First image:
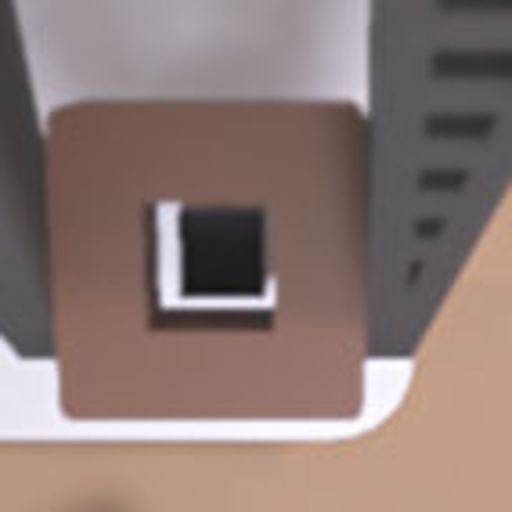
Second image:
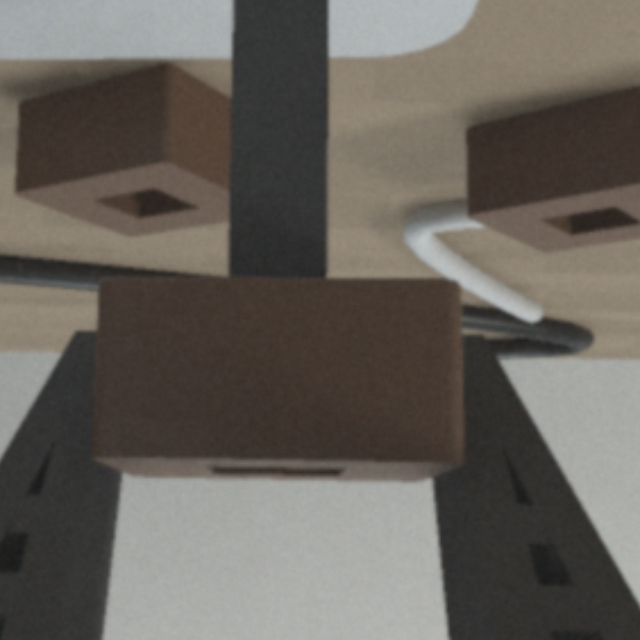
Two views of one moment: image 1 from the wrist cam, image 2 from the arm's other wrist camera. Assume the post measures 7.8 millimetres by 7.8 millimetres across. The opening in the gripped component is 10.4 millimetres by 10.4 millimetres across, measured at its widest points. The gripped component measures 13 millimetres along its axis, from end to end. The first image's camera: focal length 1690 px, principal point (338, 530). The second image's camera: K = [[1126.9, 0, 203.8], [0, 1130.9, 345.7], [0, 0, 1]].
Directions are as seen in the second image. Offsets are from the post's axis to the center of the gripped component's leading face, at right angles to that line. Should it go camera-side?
No.
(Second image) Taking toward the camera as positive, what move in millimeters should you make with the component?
-1 mm
